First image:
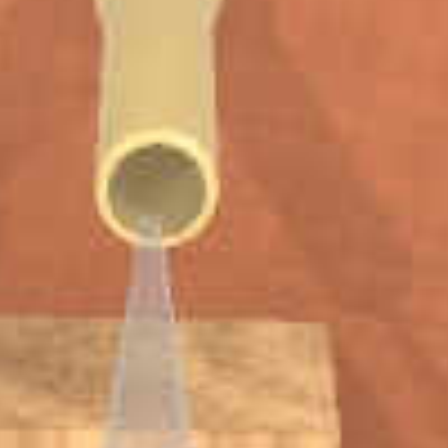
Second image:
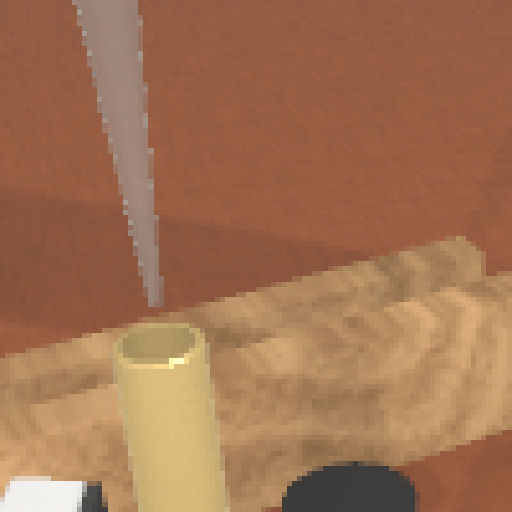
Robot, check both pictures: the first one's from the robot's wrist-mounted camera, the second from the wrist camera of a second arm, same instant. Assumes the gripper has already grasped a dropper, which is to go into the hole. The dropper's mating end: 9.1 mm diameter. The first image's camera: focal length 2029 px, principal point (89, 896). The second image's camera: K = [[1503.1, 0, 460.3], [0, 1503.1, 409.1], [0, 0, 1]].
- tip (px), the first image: (150, 221)
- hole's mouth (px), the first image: (156, 192)
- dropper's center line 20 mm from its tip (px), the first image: (149, 314)
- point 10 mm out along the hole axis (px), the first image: (156, 235)
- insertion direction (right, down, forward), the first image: [0.03, -0.70, 0.71]
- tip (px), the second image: (155, 303)
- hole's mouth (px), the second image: (157, 342)
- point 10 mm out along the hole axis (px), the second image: (147, 279)
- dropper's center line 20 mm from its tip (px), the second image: (134, 170)
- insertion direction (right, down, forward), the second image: [0.04, 0.85, 0.52]
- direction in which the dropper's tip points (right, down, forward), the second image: [0.04, 0.85, 0.52]
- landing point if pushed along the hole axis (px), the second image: (161, 340)
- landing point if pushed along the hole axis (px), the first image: (150, 195)
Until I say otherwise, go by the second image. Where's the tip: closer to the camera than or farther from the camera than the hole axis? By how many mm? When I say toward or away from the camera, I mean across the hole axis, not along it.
0.5 mm farther
